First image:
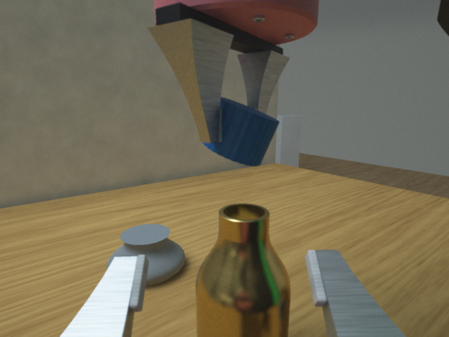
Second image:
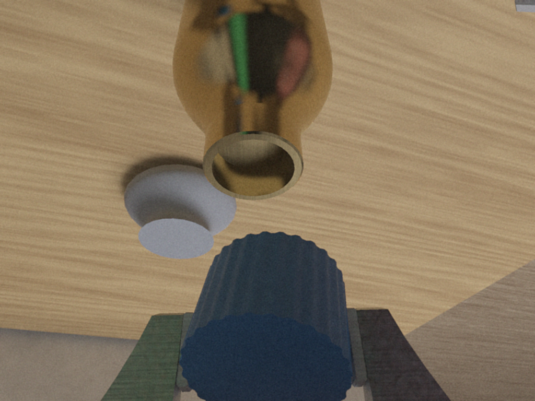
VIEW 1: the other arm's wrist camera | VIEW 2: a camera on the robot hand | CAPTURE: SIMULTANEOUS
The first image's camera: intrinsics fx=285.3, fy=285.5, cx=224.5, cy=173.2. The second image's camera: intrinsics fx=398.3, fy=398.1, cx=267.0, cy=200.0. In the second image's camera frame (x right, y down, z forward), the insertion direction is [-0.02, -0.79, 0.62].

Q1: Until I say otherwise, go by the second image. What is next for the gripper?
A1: Tilt the gripped cap's tail end 7 degrees to the right and 21 degrees further from the camera, pivoting on its leading end. Shift the gripped cap 0.52 cm to the left and 0.53 cm nearer to the camera. Then slide it straight on.
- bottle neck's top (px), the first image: [244, 211]
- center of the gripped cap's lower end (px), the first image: [231, 152]
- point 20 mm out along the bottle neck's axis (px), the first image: [244, 176]
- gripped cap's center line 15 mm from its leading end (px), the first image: [242, 125]
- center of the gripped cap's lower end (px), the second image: [275, 287]
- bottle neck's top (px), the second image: [253, 170]
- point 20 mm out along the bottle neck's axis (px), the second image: [253, 228]
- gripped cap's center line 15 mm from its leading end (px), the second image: [269, 337]
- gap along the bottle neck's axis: 3.35 cm
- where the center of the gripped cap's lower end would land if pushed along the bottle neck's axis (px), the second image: [271, 182]
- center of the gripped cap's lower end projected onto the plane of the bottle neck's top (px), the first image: [231, 212]

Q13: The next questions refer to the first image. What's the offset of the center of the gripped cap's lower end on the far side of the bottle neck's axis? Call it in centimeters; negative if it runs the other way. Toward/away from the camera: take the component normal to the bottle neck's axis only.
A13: -0.17

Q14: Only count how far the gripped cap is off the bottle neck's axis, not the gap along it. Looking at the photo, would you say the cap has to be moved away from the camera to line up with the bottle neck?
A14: Yes
